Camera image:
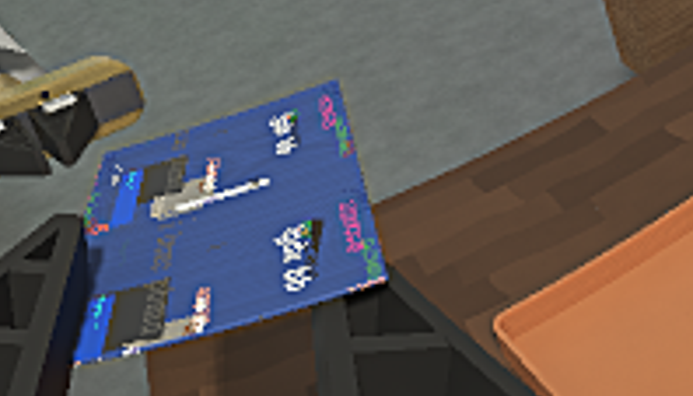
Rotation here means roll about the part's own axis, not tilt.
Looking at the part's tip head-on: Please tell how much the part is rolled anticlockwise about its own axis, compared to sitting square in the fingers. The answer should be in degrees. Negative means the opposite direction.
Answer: -20
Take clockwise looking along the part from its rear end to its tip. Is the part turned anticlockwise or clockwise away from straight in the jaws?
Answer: Anticlockwise
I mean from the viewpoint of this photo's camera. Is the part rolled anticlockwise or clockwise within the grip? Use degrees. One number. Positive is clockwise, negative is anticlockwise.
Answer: -20
